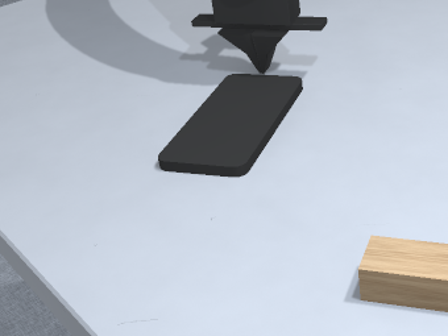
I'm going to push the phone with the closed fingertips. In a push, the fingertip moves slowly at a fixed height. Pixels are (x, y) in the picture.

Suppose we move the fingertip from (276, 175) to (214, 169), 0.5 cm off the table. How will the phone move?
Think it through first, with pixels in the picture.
In the picture, it goes mostly left.
The center of mass is at (235, 119).
The push's line passes below the center of mass.
Pushing left, below the center of mass, turns it clockwise.
Answer: It slides, and turns clockwise by about 15° (seen from above).
